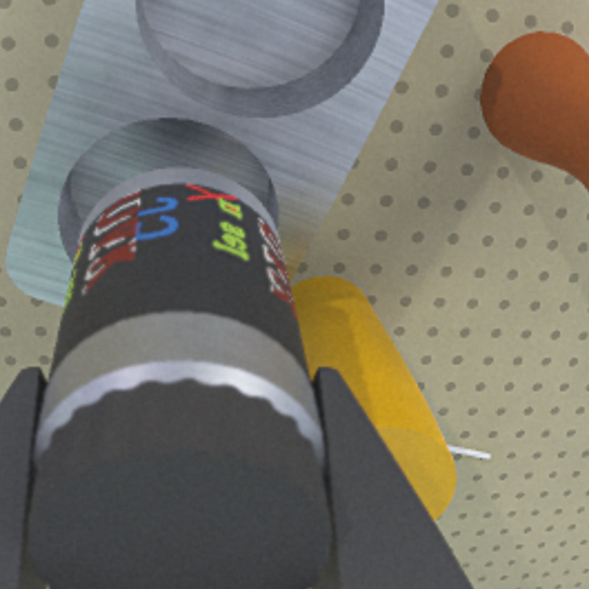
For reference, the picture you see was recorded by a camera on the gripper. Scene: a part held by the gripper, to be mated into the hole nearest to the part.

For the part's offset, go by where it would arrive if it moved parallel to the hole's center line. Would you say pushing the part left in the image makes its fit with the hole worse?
No
